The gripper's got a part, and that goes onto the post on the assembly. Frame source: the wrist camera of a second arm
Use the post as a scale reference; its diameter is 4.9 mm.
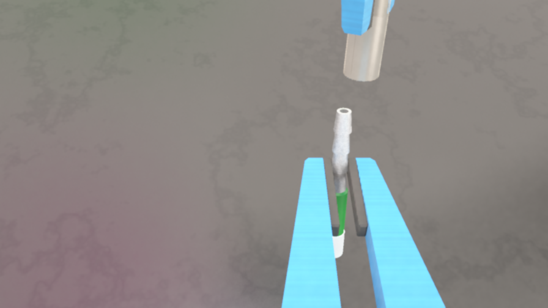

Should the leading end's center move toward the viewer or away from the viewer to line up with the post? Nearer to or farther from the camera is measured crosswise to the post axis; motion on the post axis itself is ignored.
Toward

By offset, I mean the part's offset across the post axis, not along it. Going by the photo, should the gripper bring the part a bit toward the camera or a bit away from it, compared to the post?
A bit toward the camera, 2.3 mm.
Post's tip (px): (344, 111)
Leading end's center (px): (360, 74)
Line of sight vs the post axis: 64 deg
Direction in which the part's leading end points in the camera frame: [-0.03, 0.82, 0.56]
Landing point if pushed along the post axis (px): (357, 108)
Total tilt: 3 deg
